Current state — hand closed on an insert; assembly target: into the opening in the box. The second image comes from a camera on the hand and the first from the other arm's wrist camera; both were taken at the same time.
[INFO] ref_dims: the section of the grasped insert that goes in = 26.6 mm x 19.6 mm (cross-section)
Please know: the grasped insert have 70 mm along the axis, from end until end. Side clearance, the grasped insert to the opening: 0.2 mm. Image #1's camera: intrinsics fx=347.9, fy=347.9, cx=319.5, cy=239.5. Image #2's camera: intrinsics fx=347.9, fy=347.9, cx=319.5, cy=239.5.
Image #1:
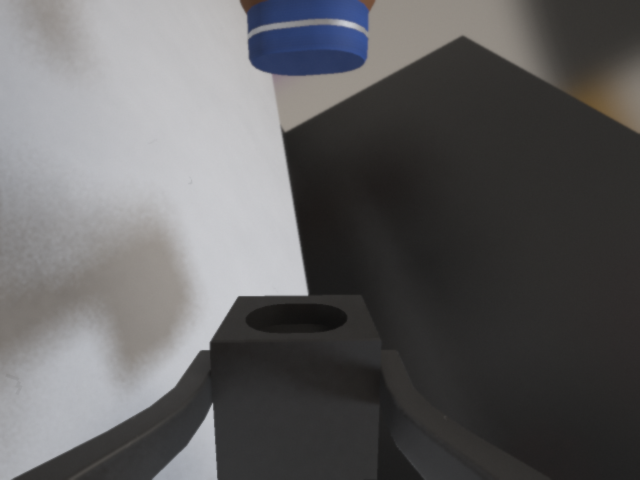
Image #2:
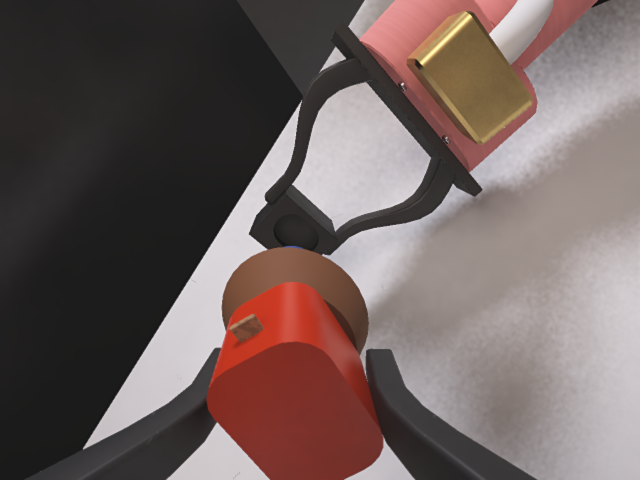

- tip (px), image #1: [307, 64]
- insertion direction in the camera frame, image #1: [0.00, 0.98, 0.17]
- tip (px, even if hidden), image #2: [295, 275]
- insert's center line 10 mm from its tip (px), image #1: [307, 14]
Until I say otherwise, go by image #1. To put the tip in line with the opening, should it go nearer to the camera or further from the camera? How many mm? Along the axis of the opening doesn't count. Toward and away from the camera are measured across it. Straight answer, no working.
further, 4.5 mm
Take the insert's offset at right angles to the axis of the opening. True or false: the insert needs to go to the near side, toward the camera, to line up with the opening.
False
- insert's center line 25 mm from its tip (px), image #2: [296, 308]
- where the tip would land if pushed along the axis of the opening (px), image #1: [309, 323]
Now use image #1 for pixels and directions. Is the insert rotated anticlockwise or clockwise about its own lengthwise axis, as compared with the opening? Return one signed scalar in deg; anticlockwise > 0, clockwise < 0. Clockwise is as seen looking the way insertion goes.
-17
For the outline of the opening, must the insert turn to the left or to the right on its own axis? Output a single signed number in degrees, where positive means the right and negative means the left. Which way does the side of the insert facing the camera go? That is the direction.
17
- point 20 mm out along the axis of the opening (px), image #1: [296, 242]
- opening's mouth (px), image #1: [296, 316]
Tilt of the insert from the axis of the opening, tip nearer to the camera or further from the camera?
further
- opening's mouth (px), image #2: [296, 235]
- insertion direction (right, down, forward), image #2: [-0.05, -0.35, 0.93]
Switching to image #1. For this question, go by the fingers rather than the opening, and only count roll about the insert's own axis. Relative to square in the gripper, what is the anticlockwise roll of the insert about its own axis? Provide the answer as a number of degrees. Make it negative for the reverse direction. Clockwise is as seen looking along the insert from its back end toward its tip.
30
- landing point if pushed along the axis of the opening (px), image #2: [297, 225]
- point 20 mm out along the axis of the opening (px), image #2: [295, 248]
